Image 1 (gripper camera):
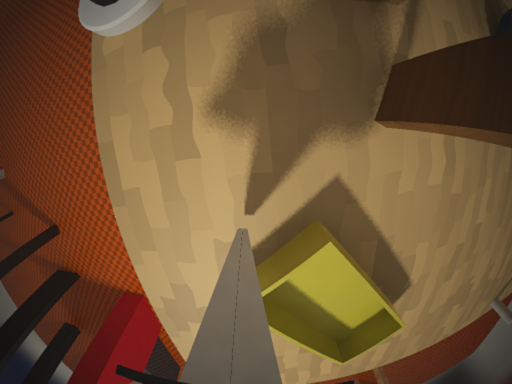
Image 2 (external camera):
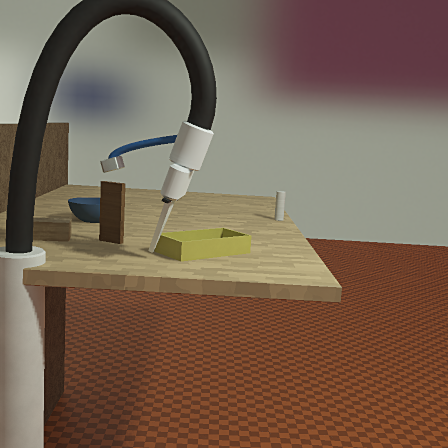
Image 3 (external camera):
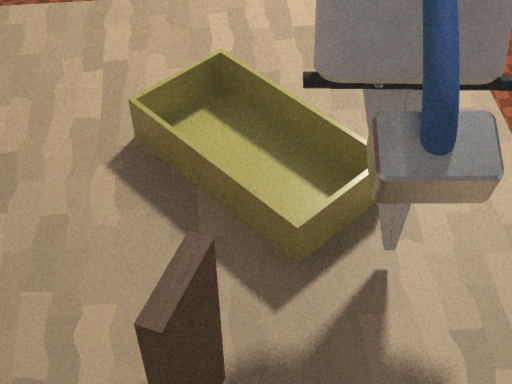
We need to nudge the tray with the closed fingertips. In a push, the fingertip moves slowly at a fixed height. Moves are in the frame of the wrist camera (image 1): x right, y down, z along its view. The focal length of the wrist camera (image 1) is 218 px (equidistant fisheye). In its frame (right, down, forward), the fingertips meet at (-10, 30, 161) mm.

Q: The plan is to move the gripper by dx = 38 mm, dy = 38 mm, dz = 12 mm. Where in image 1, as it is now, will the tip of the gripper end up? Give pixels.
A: (289, 272)

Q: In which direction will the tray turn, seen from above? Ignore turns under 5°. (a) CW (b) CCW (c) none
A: c
